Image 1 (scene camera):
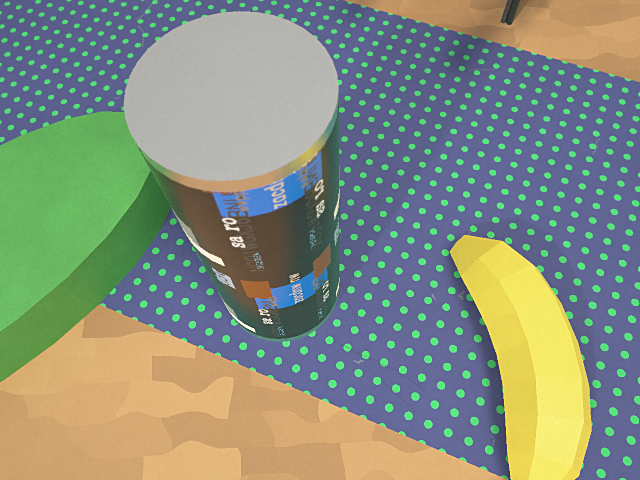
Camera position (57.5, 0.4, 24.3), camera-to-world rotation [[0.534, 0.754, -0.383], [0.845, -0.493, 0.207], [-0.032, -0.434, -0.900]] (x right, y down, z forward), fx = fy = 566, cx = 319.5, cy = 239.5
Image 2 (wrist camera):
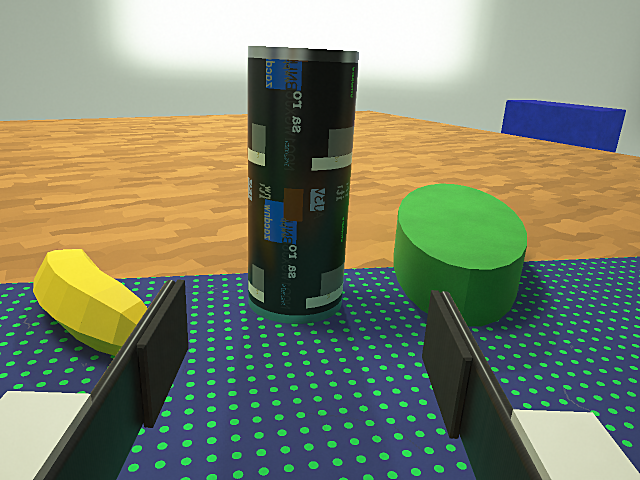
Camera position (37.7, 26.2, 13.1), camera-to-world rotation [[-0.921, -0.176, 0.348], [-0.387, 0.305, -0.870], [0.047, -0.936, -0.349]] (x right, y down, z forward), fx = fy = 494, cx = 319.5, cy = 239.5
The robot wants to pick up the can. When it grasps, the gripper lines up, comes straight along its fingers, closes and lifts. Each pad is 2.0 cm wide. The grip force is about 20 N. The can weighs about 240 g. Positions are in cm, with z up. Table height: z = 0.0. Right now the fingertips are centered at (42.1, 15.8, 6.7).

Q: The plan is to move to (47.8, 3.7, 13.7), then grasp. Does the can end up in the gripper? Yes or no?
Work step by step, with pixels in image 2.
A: Open fingertips: (240, 38) and (374, 45)
Their height above the table: 13.7 cm
Way in: clear.
The fingers overlap it by 2.1 cm from their tips.
Width at the pads: 5.1 cm
Once gripped, the pads press on it about 10° from head-on.
Weight: about 240 g
Center of mass: (299, 185)
The pads can hold that.
Answer: Yes

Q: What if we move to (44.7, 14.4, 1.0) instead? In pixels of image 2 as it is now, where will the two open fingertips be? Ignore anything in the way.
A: (157, 425) and (338, 431)

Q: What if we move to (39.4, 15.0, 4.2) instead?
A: (291, 405) and (517, 413)

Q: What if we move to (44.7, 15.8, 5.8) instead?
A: (112, 322) and (330, 330)

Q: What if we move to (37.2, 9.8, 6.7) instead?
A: (420, 269) and (606, 277)
